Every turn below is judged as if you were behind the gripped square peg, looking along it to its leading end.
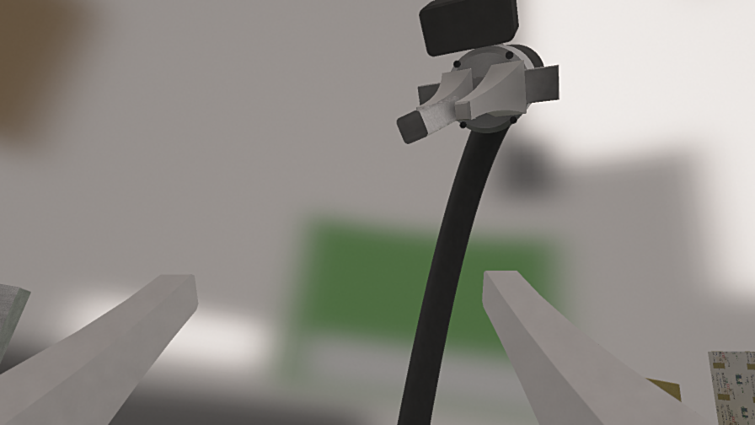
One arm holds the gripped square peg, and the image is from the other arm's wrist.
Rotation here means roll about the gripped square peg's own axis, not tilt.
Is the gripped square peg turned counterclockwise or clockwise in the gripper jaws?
Clockwise

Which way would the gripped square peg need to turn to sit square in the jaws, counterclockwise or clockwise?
Counterclockwise
